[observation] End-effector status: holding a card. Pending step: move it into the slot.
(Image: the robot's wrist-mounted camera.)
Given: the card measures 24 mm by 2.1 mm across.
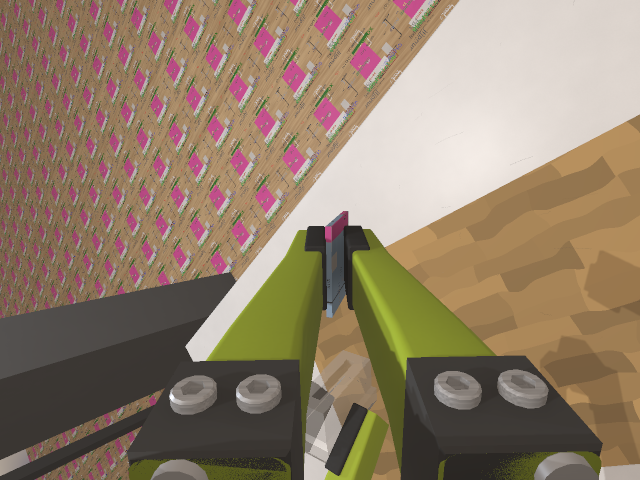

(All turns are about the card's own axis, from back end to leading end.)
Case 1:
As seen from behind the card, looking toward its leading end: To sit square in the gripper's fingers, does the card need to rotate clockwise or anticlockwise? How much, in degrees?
17° anticlockwise

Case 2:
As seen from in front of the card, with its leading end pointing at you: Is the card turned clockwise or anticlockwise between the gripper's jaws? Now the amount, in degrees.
17° anticlockwise

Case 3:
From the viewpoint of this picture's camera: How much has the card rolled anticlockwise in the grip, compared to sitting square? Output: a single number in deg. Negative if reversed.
-17
